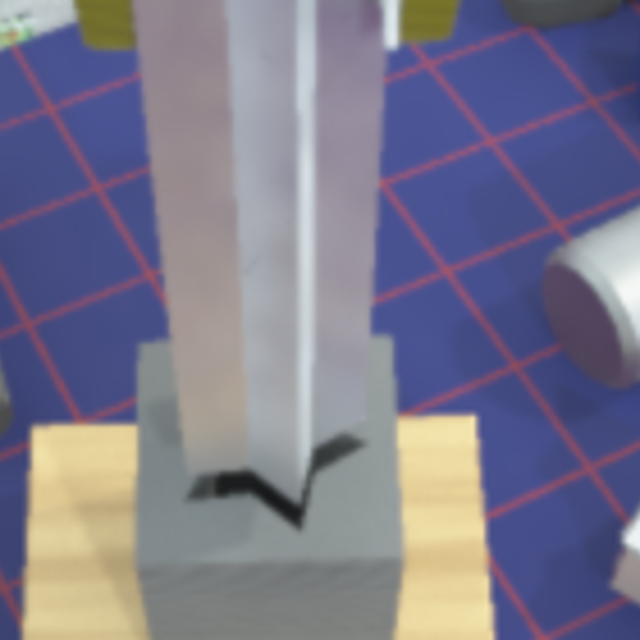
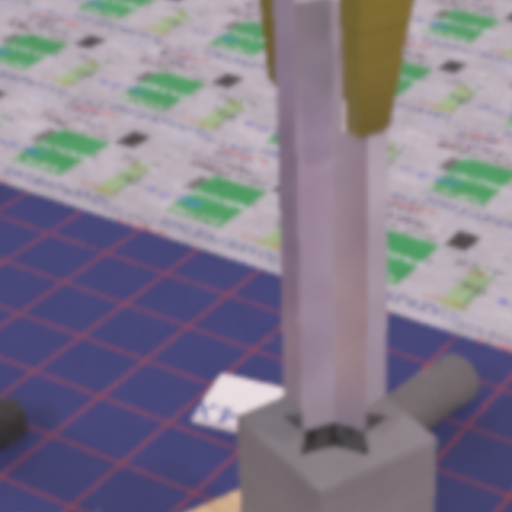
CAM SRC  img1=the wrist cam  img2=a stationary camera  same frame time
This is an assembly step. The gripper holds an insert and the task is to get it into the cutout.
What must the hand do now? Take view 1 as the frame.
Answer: It's lined up and straight, so guide it straight in.

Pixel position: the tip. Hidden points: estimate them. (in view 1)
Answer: [266, 427]

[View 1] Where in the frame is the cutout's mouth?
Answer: [267, 446]

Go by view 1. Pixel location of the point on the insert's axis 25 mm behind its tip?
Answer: [263, 319]

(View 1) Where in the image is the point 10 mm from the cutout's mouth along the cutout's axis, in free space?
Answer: [266, 407]

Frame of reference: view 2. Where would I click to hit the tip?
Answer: [334, 408]

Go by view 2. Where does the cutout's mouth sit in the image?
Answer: [335, 426]

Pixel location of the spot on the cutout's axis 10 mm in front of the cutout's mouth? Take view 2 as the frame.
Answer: [334, 391]

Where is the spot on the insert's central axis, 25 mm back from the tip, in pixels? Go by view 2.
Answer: [333, 317]

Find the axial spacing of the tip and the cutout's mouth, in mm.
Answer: 5.2

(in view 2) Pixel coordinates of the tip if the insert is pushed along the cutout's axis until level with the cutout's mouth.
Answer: [334, 426]

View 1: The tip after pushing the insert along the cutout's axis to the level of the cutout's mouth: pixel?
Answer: [267, 447]
